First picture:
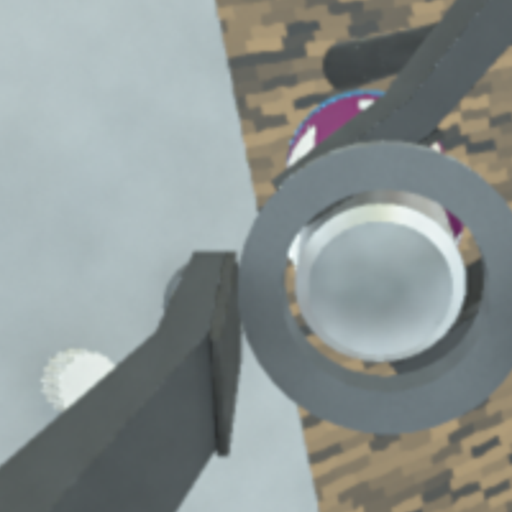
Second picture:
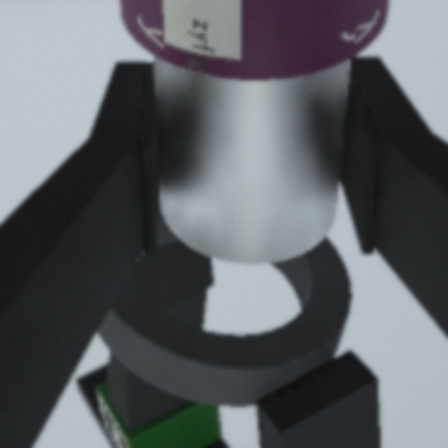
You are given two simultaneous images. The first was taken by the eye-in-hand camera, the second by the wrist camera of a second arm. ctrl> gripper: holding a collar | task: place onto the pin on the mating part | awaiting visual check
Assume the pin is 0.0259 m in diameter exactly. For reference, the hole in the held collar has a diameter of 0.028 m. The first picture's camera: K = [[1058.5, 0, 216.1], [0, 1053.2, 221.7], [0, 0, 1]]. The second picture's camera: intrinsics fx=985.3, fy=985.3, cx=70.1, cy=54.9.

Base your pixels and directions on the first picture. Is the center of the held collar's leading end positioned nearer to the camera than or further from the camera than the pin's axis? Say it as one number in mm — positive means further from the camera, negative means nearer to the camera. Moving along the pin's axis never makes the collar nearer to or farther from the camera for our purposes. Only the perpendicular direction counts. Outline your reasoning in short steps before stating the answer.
The first picture: leading end at [383, 280], pin at [379, 289]
The second picture: leading end at [220, 263], pin at [247, 209]
Let g be the gap along the axis, d the offset away from the first picture's camera, and s the offset to the right in the first picture
s ≈ 0.7 mm
In the first picture it looks -1.2 mm out along the axis: 0.36 g + 0.93 d - 0.01 s = -1.2
In the second picture it looks 8.4 mm out along the axis: 0.72 g - 0.32 d + 0.61 s = 8.4
Solving: g = 9.0 mm, d = -4.8 mm
So: -4.8
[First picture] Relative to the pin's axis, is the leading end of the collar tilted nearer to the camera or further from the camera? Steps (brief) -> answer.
If it were straight, the collar would be seen about 21° from end-on
It's seen about 11° from end-on
Its tail end leans 21 - 11 = 10° nearer to the camera, so its leading end points further from the camera
So: Further
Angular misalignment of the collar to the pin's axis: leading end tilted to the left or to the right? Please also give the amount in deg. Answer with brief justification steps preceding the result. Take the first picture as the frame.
Leading end at [383, 280]
10 mm back along its center line: [384, 295]
If it were straight, that would be at [386, 306]
The difference has a component of 1.0 px to the left
At about 7.59 px/mm, that's 1.0 / 7.59 = 0.1 mm
Its tail end leans asin(0.1 / 10) = 1° that way, so its leading end points to the right
So: 1° right
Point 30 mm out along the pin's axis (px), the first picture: [390, 374]
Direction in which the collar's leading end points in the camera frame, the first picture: [0.14, -0.14, 0.98]
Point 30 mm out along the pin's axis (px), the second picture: [244, 340]
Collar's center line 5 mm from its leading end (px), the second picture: [215, 287]
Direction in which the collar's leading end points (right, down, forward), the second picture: [0.07, -0.84, -0.54]
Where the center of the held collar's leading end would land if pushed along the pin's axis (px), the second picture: [220, 221]
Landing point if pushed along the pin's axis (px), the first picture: [380, 259]
